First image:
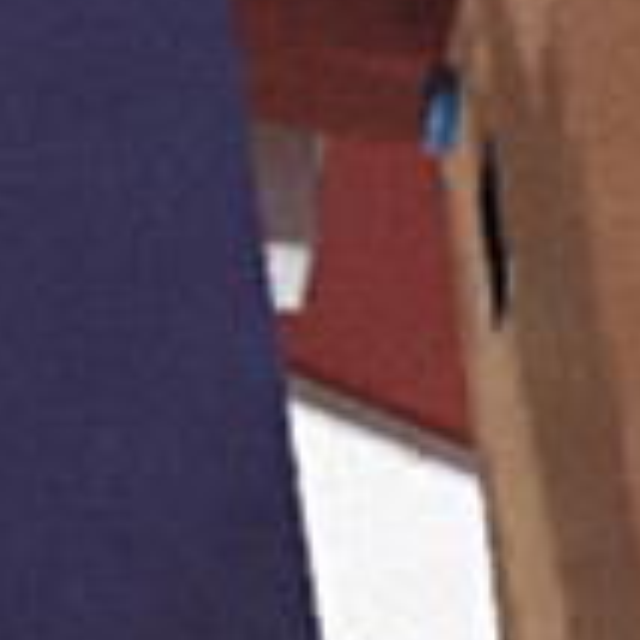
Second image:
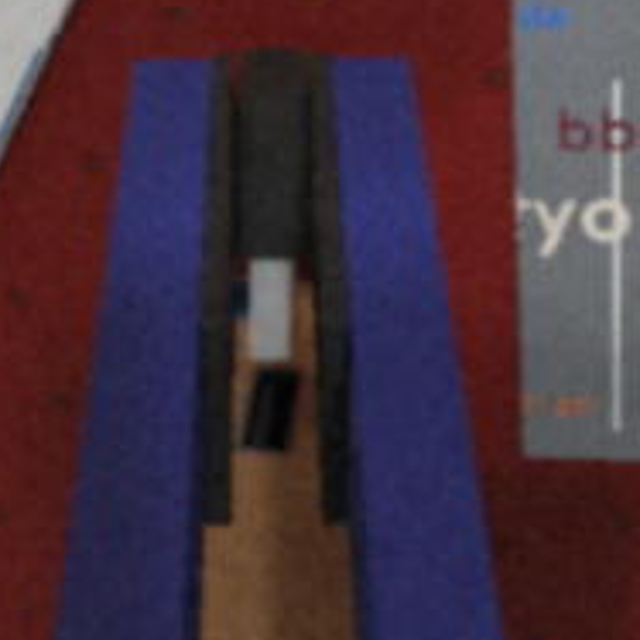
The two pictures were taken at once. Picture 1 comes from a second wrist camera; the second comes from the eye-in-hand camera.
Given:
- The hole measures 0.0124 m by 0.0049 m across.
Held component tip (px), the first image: (314, 220)
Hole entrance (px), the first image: (493, 233)
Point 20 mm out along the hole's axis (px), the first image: (157, 204)
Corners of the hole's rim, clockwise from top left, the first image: (490, 131), (510, 282), (496, 341), (477, 188)
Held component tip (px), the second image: (269, 328)
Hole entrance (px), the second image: (271, 409)
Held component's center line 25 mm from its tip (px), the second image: (274, 110)
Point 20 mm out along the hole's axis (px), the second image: (271, 255)
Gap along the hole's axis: 10.6 mm
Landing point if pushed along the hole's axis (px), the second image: (270, 409)
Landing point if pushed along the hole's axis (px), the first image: (492, 235)
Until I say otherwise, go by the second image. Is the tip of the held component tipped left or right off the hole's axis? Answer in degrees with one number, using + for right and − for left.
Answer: -1
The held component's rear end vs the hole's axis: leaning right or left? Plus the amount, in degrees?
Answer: Right, 1 deg
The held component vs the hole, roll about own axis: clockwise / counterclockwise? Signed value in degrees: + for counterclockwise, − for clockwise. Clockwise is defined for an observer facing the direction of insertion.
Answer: 8
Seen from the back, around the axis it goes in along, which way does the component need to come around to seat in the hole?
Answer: Clockwise
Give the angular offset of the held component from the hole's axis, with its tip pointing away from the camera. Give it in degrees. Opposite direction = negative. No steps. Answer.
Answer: -7
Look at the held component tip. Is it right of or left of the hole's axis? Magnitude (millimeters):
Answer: Left, 0.2 mm
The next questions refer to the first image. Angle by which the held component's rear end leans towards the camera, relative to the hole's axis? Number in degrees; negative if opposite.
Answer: -5
